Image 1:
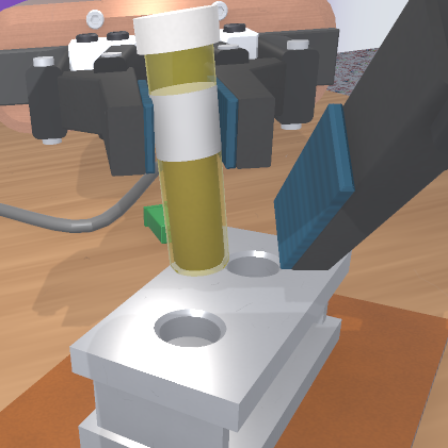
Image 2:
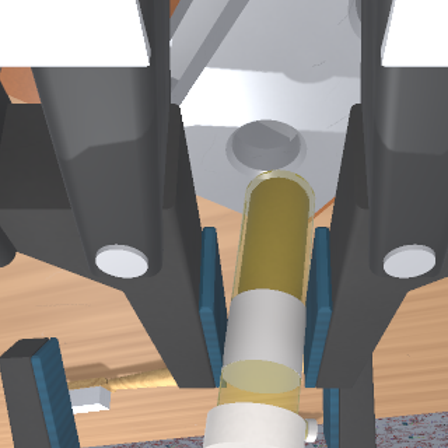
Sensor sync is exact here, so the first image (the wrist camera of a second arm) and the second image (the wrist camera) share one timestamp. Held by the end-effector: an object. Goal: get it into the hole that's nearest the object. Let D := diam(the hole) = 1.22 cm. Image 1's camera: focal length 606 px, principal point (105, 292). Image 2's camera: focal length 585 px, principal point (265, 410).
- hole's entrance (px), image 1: (189, 327)
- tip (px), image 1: (199, 265)
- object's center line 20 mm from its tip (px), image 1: (190, 164)
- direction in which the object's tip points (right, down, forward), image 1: [0.16, 0.89, 0.43]
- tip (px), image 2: (280, 193)
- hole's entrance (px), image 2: (266, 151)
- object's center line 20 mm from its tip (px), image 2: (269, 297)
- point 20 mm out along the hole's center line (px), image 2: (266, 249)
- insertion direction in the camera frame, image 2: [0.00, -0.95, 0.31]
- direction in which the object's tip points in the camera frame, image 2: [0.09, -0.93, 0.36]
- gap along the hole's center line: 11.9 mm
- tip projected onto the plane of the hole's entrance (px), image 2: (280, 135)
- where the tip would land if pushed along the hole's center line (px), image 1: (199, 317)
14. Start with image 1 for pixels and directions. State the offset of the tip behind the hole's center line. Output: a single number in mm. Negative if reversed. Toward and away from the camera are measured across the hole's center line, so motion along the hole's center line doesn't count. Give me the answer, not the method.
4.1
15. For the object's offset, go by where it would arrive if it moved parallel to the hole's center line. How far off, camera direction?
4.1 mm too far from the camera.
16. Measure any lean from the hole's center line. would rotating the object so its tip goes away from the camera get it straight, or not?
yes
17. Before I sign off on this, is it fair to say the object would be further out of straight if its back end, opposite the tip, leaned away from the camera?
Yes
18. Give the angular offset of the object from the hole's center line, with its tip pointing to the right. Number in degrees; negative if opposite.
6
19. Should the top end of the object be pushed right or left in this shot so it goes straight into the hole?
Right.
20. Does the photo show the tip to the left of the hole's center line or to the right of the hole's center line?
right
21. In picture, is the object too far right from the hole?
Yes
